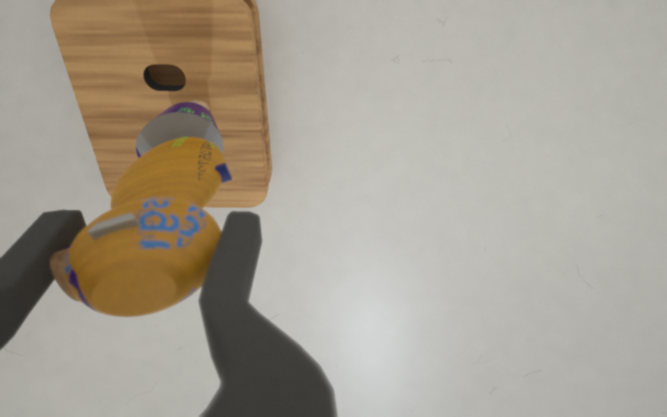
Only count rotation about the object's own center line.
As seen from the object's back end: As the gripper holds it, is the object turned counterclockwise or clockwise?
counterclockwise

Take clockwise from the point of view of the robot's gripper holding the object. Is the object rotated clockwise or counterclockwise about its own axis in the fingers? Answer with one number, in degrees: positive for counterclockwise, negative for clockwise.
15

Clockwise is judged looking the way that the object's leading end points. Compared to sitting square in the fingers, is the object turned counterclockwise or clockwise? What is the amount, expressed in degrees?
15° counterclockwise

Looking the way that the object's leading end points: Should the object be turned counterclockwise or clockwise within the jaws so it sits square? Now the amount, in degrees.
15° clockwise
